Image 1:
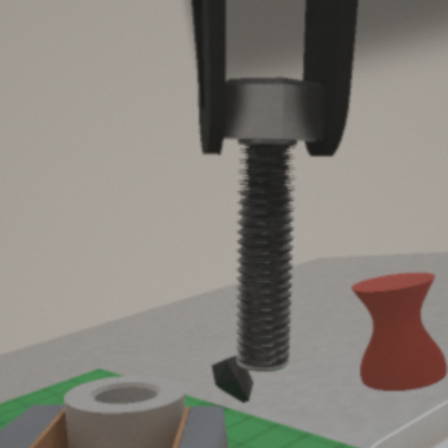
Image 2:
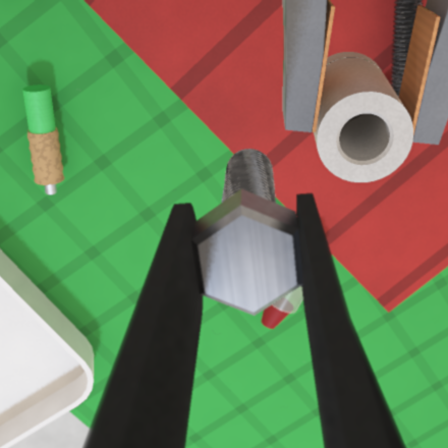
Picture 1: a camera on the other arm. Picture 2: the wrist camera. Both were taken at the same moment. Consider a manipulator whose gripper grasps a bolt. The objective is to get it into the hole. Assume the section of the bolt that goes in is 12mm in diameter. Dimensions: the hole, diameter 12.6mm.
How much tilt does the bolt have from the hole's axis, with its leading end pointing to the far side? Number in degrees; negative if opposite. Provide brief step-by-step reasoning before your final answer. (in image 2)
If it were straight, the bolt would be seen about 23° from end-on
It's seen about 17° from end-on
Its tail end leans 23 - 17 = 6° to the near side, so its leading end points to the far side
Answer: 6
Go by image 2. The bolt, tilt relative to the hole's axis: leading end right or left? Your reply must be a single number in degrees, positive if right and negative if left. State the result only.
-1
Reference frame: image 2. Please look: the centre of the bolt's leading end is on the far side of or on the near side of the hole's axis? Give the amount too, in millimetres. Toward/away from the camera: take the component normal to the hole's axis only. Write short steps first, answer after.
Image 2: leading end at (249, 170), hole at (364, 138)
Image 1: leading end at (262, 362), hole at (126, 392)
Let g be the gap along the axis, d the offset away from image 2's camera, and s the offset to the right in image 2
s ≈ -29.6 mm
In image 2 it looks -4.3 mm out along the axis: 0.39 g + 0.9 d + 0.21 s = -4.3
In image 1 it looks 4.4 mm out along the axis: 0.95 g + 0.3 d - 0.02 s = 4.4
Solving: g = 3.9 mm, d = 0.5 mm
Answer: 0.5 mm to the far side
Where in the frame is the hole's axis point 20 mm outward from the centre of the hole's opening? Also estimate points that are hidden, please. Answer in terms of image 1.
(120, 294)
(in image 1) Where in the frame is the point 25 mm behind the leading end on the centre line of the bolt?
(265, 248)
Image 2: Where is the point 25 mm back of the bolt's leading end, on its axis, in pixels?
(248, 204)
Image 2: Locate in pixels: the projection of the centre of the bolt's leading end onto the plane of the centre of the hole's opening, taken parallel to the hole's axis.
(249, 164)
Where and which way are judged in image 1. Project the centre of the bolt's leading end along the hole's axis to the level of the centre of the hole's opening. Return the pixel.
(262, 378)
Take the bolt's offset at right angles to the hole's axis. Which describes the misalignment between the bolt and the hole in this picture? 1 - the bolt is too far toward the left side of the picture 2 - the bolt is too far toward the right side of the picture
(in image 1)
2
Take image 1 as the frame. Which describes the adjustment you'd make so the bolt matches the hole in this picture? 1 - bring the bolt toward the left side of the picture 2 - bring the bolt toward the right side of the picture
1
